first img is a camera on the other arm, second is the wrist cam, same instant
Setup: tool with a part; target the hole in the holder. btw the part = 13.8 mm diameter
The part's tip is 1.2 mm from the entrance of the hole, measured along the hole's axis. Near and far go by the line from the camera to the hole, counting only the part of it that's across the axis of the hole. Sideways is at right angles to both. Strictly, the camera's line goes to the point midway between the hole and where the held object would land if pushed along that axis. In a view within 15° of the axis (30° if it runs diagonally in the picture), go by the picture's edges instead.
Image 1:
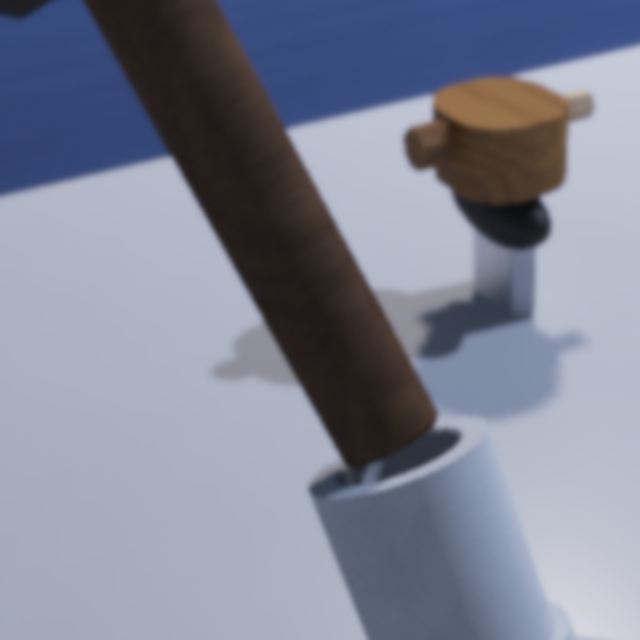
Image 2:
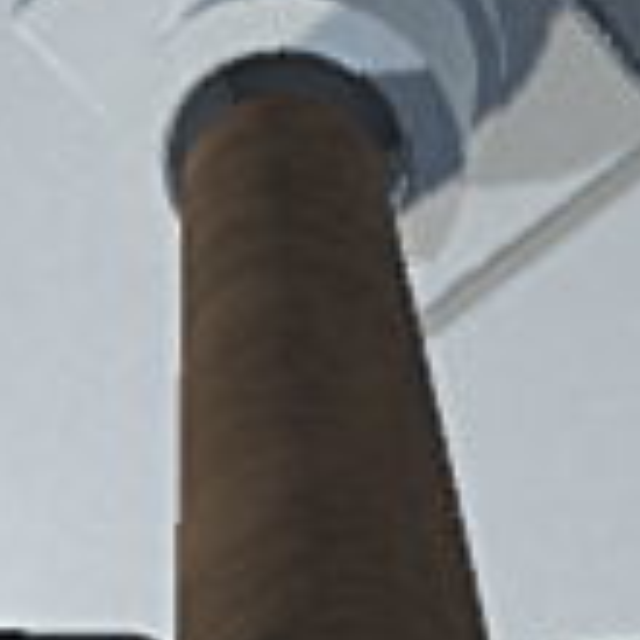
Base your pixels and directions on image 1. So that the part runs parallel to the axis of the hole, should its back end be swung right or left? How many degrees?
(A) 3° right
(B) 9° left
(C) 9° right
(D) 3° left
C
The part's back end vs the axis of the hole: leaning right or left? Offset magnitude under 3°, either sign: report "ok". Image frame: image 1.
left
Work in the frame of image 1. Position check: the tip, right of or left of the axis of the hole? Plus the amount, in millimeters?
right, 0.2 mm
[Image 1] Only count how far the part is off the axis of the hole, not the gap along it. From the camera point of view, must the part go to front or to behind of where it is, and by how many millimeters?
To front, 0.9 mm
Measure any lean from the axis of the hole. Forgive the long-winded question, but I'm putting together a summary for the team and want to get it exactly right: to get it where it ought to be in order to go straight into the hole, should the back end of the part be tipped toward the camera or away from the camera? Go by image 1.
Toward
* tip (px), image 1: (395, 444)
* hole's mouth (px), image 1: (397, 456)
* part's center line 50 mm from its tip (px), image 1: (194, 80)
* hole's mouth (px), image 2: (286, 165)
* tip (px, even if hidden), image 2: (283, 183)
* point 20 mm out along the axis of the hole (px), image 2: (245, 256)
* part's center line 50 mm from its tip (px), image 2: (324, 583)
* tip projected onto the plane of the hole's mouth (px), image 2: (285, 178)
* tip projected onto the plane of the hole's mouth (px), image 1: (398, 453)
